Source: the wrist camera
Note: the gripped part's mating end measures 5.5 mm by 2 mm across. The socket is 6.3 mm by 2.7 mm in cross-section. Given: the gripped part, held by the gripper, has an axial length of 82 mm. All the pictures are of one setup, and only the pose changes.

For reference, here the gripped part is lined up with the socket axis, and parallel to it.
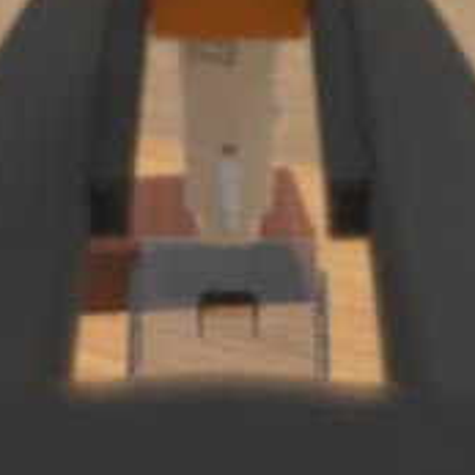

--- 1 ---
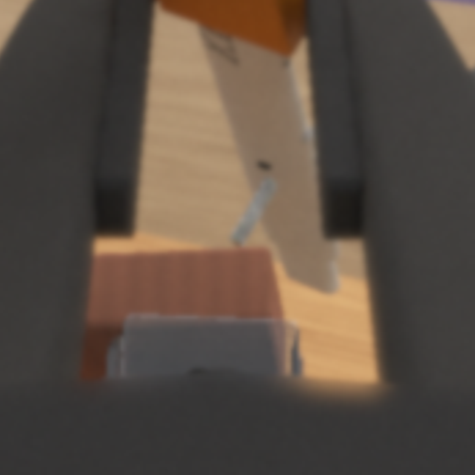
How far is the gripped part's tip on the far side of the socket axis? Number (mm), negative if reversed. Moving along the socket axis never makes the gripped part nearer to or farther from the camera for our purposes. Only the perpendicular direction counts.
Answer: 2.6
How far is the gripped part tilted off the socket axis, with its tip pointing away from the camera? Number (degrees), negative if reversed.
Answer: -0.5
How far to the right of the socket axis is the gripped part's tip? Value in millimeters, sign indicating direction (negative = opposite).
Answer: 6.9
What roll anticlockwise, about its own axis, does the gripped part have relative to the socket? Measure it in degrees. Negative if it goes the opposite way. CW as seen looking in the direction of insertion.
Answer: -29.3
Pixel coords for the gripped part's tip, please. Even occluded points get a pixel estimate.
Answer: (312, 278)
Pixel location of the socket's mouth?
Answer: (211, 383)
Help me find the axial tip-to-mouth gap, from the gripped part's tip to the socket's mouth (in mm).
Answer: 25.7

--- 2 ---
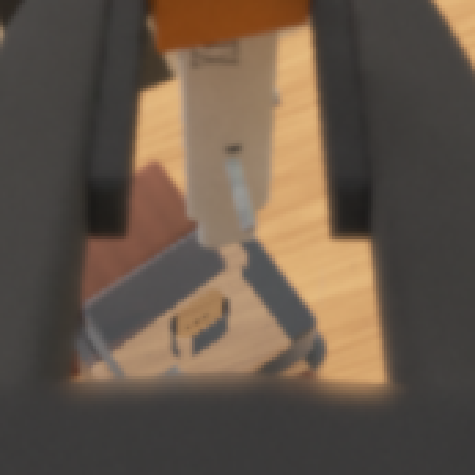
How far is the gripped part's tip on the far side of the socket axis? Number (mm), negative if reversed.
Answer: 4.3
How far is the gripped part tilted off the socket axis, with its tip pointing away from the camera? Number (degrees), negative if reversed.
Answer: -1.6
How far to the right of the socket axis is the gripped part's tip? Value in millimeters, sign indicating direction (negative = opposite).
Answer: 2.5
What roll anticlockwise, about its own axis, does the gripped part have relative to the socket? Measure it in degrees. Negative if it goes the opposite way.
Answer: -22.1
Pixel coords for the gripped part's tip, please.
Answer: (228, 235)
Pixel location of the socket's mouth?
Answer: (199, 314)
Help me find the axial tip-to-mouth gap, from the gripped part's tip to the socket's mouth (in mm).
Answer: 10.2

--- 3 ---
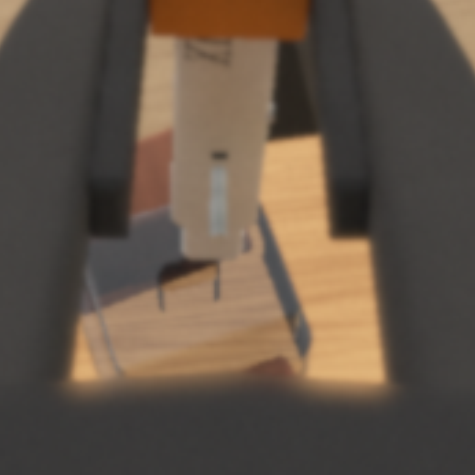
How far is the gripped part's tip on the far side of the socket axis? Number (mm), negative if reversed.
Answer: -1.2
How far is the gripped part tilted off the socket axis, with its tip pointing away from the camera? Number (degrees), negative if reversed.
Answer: -2.1
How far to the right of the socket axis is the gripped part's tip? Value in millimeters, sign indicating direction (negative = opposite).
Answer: 2.4
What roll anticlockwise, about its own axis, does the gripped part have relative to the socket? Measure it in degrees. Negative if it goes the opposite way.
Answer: -19.1
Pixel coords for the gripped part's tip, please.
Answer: (212, 250)
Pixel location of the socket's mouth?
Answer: (188, 271)
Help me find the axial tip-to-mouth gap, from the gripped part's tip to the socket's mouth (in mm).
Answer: 8.5

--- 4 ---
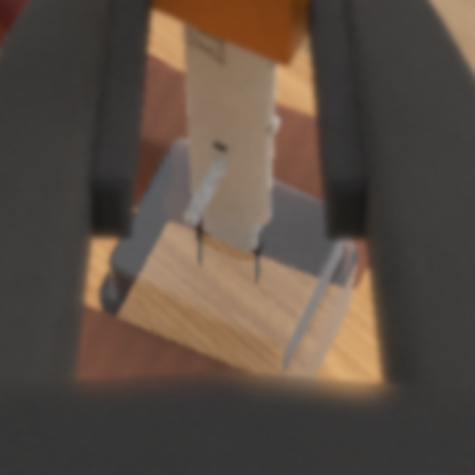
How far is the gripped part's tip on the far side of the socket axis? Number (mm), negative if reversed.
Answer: 0.3
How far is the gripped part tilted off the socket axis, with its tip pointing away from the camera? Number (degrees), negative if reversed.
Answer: -0.2
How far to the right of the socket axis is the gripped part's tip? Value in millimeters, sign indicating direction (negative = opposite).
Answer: 0.2
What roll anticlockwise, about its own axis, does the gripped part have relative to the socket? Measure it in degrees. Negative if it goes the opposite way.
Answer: 0.0
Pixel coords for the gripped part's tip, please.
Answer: (230, 235)
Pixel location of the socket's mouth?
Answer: (228, 238)
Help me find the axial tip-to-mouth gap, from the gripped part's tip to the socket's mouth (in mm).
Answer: 0.2

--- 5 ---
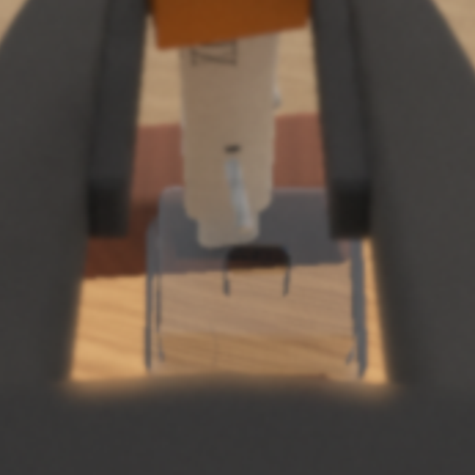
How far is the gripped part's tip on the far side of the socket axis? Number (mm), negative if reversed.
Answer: 2.0
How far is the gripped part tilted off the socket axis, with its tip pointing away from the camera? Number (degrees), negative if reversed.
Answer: 0.0
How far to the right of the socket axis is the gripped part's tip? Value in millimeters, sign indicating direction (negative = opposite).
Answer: -2.7
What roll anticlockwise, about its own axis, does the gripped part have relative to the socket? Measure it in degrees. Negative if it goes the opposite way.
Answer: 10.3
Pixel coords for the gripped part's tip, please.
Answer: (228, 235)
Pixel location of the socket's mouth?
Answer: (257, 260)
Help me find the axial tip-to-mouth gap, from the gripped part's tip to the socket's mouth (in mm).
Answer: 0.9

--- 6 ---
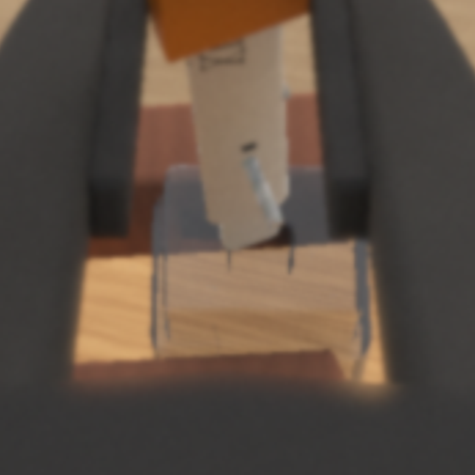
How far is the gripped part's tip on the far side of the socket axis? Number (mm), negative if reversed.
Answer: -0.5
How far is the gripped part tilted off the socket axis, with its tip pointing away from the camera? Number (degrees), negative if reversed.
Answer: 0.3
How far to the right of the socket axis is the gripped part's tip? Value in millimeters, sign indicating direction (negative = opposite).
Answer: -1.1
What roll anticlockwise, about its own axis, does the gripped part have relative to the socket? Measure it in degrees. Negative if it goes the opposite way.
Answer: 21.0
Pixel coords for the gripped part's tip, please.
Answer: (250, 234)
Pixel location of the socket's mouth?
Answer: (262, 236)
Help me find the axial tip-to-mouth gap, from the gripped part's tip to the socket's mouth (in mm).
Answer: 1.7

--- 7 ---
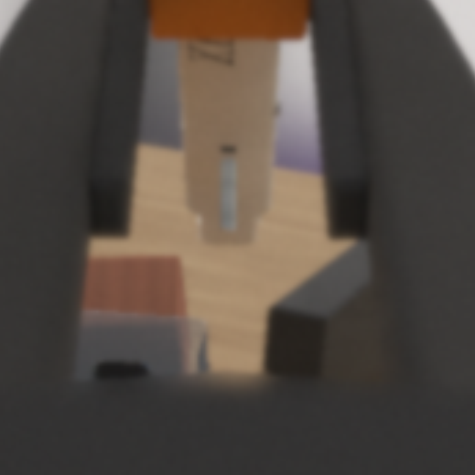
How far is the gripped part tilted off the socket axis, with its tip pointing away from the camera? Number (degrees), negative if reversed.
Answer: 10.2
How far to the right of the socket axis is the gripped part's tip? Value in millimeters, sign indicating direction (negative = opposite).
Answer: 6.7
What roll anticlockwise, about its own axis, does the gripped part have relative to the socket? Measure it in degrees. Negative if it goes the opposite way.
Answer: 0.0
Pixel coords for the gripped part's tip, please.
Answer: (228, 235)
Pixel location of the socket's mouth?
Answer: (122, 373)
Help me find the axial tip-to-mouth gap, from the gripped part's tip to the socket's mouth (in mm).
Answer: 30.0
